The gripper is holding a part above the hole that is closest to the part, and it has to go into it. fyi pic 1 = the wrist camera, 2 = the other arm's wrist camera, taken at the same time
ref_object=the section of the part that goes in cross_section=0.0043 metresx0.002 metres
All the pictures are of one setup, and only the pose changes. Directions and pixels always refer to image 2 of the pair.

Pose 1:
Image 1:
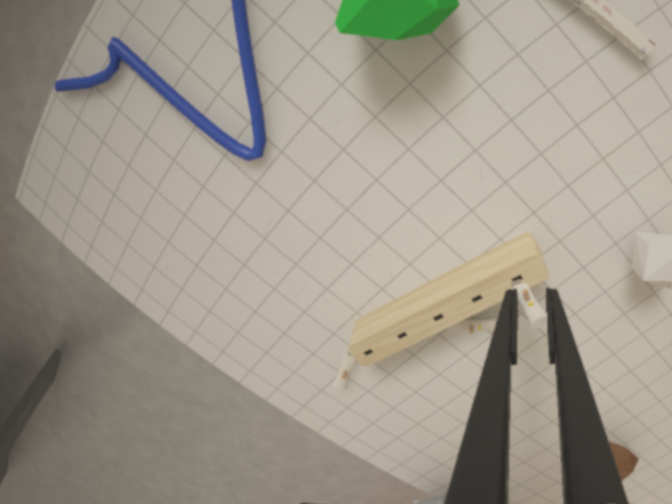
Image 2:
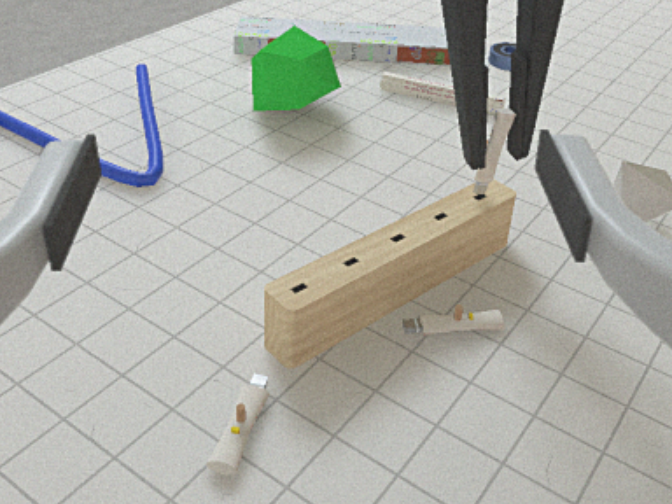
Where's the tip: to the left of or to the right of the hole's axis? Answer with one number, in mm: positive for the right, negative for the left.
-0.6
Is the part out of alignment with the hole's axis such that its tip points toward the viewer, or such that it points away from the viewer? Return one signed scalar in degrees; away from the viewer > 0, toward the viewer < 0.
-7.2
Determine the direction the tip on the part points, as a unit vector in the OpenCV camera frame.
[-0.24, 0.89, 0.38]

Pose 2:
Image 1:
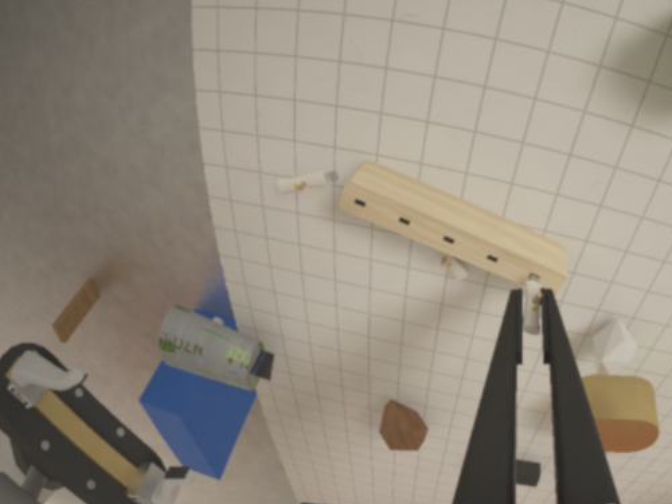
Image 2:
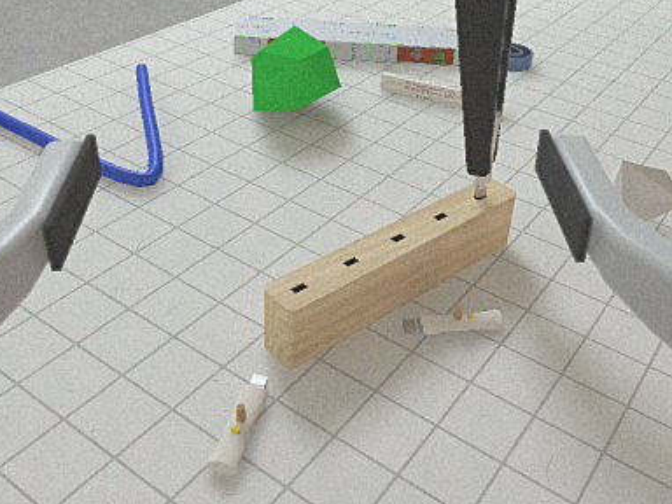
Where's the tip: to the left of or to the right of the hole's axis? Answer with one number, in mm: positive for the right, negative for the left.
-0.1
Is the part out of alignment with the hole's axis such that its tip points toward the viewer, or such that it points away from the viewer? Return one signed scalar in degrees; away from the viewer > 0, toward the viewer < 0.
0.0
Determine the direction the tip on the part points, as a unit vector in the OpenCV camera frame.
[-0.06, 0.88, 0.47]

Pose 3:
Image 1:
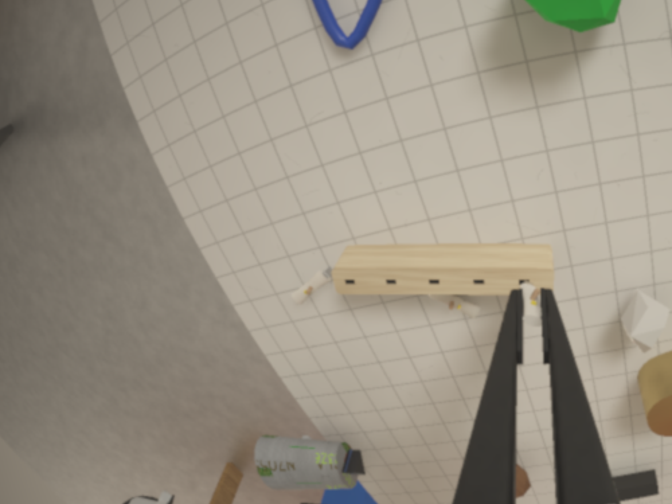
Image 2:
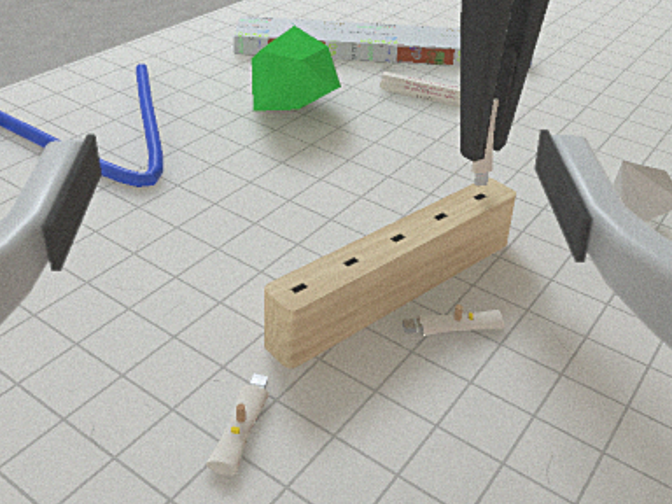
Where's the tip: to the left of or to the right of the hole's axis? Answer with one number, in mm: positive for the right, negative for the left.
-0.4
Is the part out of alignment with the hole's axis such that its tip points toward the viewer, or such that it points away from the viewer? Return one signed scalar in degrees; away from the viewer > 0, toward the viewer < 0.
-6.5
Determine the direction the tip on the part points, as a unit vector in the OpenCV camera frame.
[-0.01, 0.93, 0.36]

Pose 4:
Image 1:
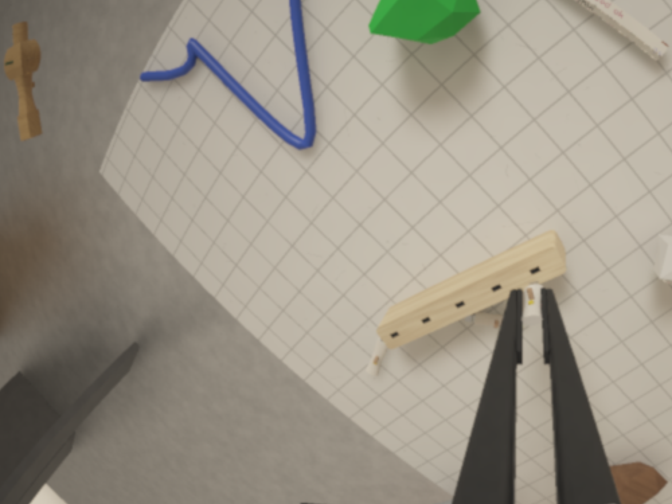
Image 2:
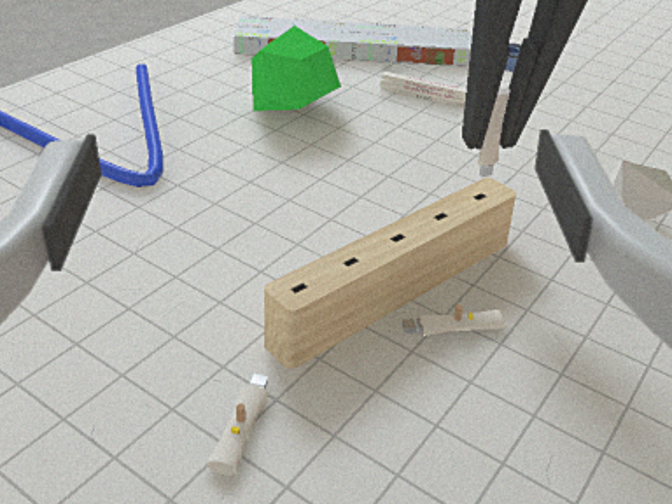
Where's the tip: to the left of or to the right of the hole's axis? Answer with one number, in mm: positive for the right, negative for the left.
0.7
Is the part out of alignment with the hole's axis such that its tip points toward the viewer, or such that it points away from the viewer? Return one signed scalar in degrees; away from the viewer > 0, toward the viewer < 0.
-0.8
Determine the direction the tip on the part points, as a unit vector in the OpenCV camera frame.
[-0.06, 0.88, 0.46]

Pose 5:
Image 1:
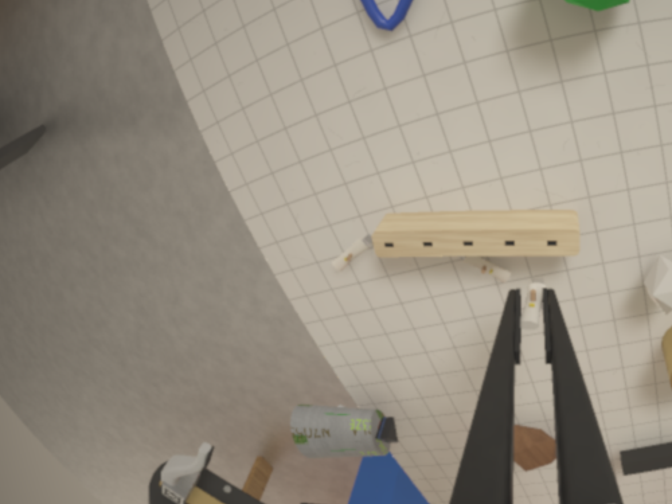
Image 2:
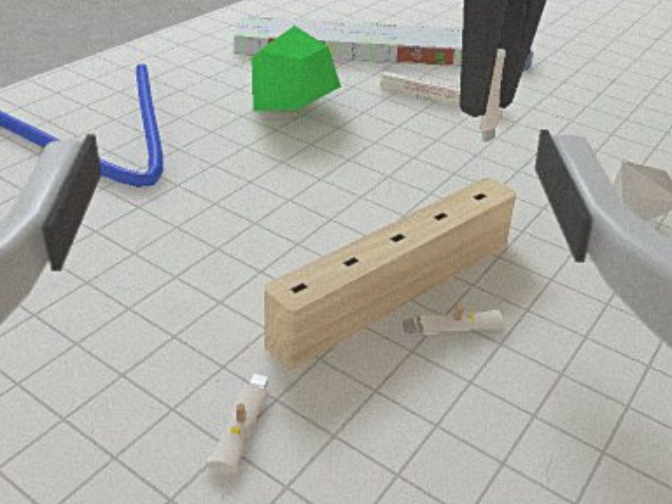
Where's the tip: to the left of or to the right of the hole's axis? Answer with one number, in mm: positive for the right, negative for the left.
-0.3
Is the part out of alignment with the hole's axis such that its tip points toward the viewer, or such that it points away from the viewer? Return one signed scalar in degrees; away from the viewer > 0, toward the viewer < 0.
5.0
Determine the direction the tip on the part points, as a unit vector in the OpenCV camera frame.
[0.02, 0.84, 0.53]
